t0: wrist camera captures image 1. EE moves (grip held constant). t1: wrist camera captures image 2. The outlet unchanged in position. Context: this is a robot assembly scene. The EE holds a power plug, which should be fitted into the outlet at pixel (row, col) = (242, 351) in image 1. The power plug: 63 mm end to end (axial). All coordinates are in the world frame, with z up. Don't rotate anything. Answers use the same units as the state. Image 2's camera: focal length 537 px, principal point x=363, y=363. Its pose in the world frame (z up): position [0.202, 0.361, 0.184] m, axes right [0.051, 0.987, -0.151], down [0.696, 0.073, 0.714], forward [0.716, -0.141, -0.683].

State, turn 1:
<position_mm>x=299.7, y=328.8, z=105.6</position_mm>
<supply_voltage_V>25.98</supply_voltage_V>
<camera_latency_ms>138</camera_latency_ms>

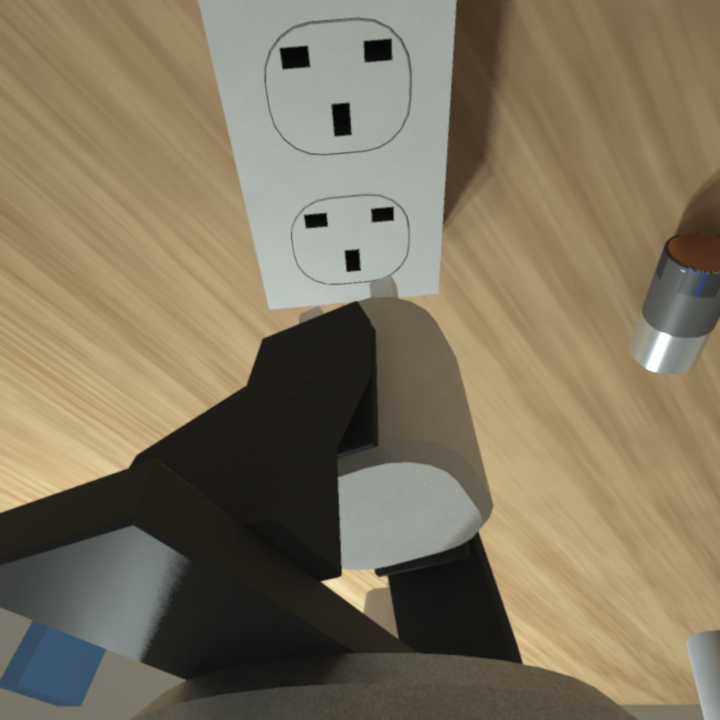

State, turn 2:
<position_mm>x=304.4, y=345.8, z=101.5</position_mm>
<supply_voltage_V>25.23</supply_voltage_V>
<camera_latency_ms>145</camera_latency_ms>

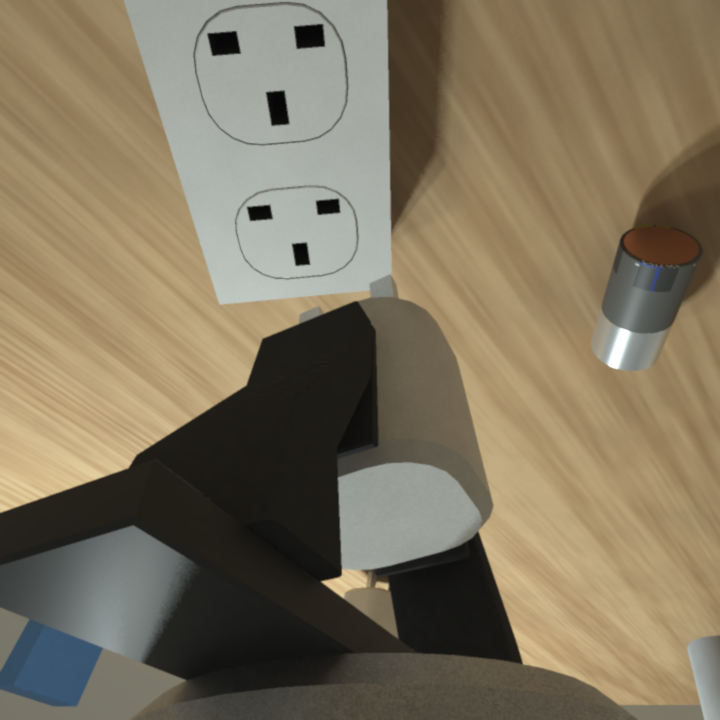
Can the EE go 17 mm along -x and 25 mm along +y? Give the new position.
x=287.4, y=370.8, z=101.5
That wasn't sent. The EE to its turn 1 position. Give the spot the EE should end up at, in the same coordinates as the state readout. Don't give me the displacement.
x=299.7, y=328.8, z=105.6
